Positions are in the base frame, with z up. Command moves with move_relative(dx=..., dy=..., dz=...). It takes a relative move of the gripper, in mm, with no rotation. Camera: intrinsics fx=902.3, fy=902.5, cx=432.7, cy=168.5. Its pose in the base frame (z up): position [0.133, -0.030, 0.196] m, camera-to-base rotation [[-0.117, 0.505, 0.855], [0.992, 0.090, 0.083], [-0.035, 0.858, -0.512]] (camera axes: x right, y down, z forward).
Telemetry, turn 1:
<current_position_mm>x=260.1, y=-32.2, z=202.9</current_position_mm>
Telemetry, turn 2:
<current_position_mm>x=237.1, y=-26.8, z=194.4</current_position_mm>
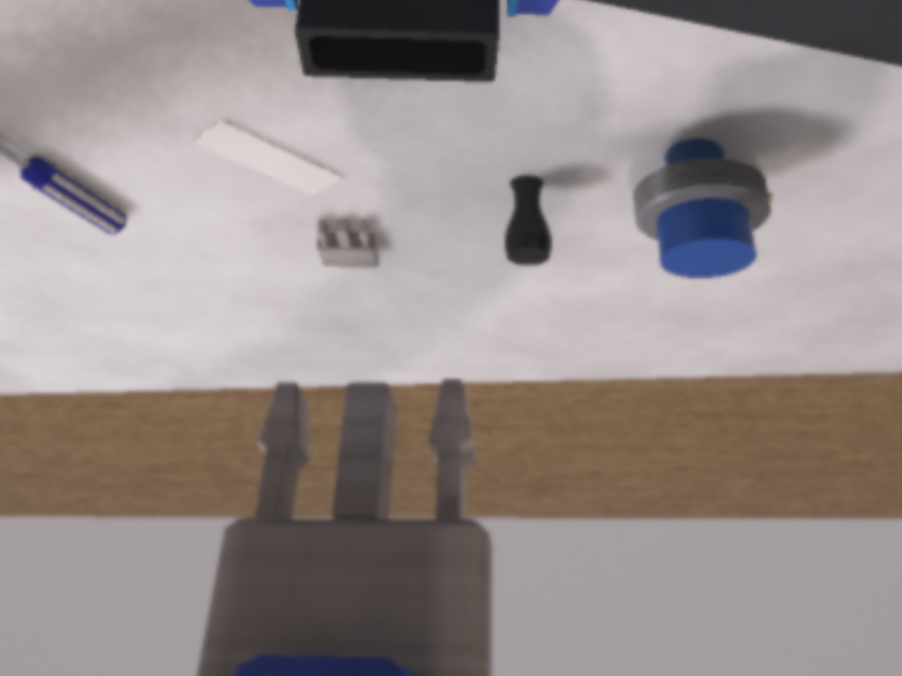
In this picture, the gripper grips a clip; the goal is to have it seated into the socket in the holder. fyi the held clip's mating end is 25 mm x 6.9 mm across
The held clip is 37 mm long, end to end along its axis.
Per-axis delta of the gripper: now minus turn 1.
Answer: x=-23.0, y=5.4, z=-8.5
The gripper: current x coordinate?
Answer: 237.1 mm
